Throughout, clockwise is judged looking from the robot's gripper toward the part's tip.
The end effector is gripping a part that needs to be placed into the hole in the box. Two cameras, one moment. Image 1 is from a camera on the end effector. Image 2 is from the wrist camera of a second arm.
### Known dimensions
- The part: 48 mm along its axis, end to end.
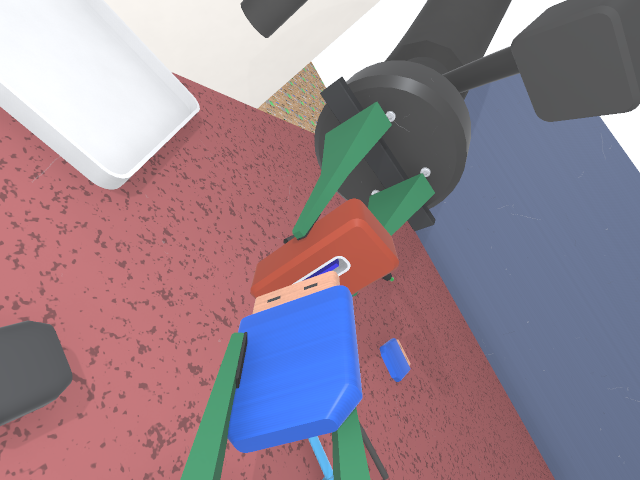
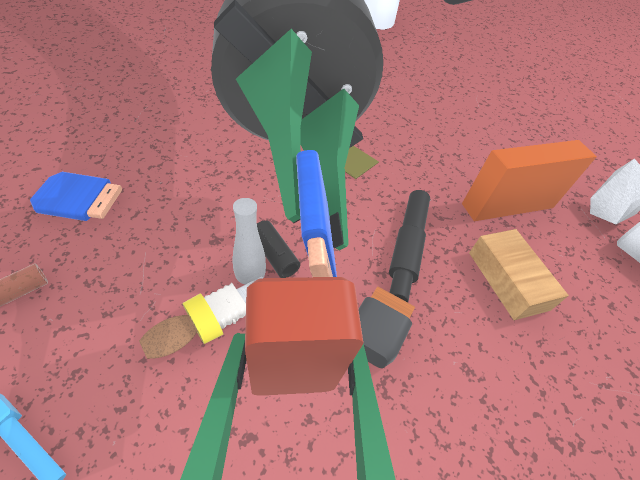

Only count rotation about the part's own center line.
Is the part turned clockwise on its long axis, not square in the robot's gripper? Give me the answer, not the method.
No
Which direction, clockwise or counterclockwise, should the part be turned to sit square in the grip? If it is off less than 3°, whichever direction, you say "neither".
Clockwise
